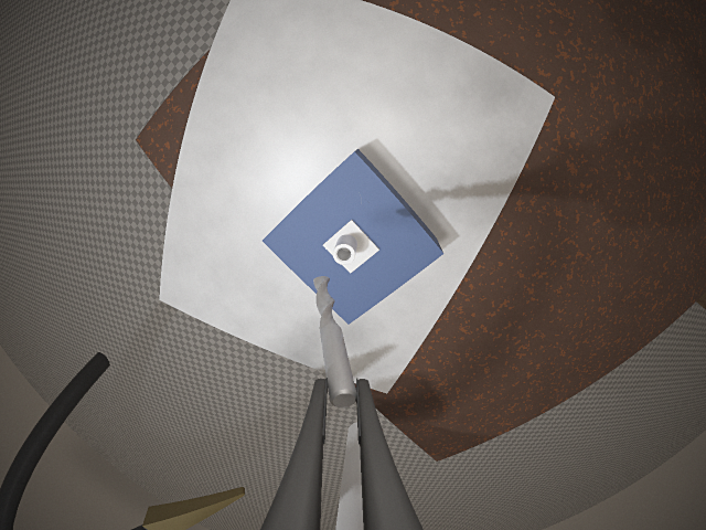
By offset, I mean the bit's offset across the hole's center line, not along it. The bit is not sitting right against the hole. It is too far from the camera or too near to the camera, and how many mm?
Too near to the camera, by 16 mm.

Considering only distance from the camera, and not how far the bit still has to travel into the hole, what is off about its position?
It is too close to the camera

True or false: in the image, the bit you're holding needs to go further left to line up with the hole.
False

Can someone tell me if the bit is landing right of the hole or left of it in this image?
It's landing left of it.

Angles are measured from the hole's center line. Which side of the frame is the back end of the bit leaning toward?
Right

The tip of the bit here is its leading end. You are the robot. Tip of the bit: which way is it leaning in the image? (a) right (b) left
b
